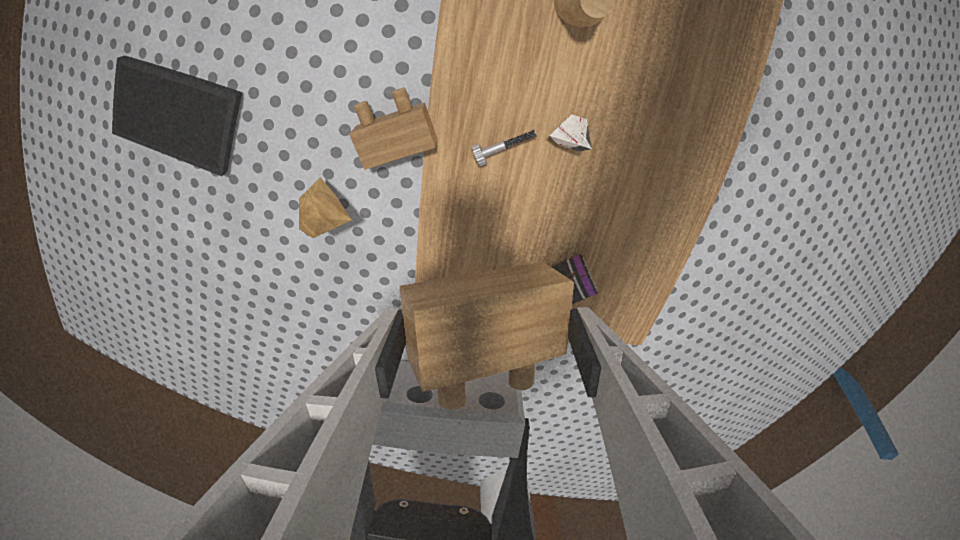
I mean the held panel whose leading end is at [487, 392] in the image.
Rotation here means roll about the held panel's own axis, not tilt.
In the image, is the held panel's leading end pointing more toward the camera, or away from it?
away
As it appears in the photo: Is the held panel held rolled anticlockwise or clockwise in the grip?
anticlockwise
